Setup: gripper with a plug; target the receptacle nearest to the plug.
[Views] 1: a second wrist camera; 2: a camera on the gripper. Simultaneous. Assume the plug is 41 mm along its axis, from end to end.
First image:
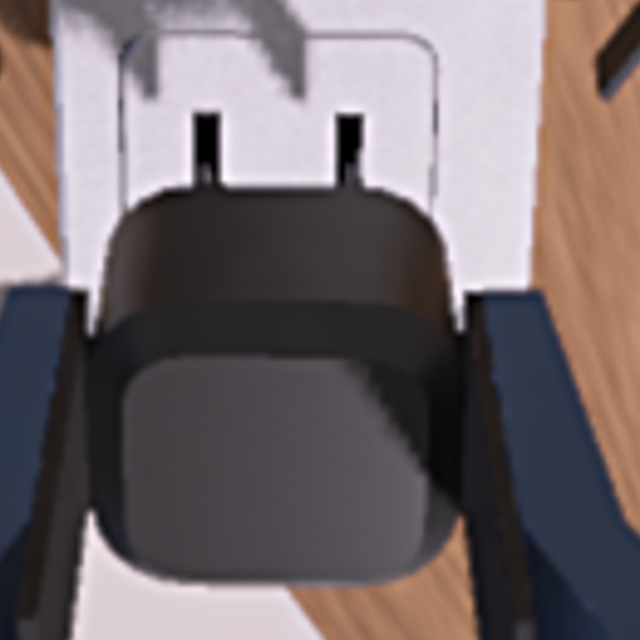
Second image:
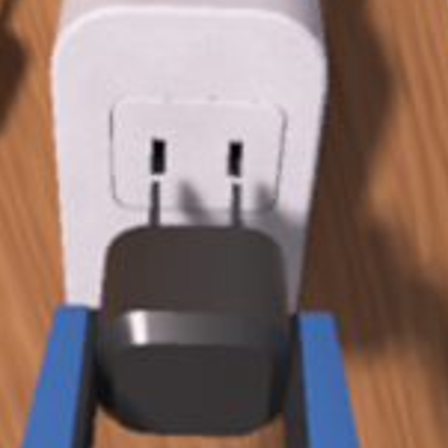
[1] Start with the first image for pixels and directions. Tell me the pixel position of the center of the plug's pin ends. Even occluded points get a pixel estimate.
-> (277, 196)
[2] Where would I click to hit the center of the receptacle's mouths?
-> (277, 148)
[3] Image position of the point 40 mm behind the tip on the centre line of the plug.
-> (275, 461)
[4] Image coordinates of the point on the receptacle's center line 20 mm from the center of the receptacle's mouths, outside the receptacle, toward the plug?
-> (277, 256)
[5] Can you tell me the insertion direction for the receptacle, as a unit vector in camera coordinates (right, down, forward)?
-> [-0.03, -0.29, 0.96]
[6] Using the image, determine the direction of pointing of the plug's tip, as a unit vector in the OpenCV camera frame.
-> [-0.02, -0.29, 0.96]
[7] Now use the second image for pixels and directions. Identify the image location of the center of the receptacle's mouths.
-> (196, 158)
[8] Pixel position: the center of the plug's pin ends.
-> (195, 196)
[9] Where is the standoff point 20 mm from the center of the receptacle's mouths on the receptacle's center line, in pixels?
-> (194, 237)
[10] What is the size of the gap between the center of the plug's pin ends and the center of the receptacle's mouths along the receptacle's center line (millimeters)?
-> 10 mm
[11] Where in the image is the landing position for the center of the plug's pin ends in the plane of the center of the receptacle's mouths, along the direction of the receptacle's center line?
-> (196, 159)
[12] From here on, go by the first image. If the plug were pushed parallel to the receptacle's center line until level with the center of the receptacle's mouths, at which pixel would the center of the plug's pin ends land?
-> (277, 146)
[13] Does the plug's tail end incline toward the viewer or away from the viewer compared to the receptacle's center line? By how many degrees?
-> 0°
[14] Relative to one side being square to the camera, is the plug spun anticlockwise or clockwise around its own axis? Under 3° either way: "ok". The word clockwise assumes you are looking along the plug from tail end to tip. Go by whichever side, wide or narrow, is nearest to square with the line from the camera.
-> ok
